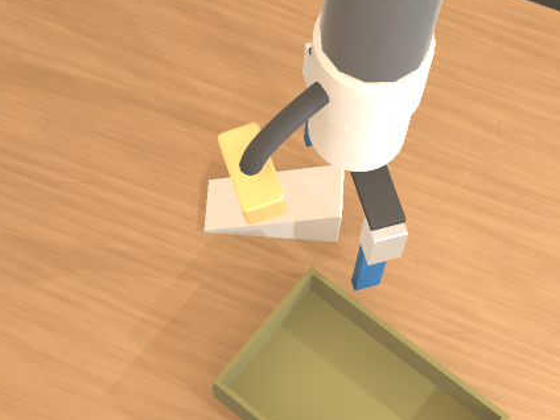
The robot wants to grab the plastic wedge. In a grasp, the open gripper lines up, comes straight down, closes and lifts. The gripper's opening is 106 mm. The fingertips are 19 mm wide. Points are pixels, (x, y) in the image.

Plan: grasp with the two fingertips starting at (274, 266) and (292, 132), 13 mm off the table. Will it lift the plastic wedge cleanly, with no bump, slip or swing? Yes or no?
Yes
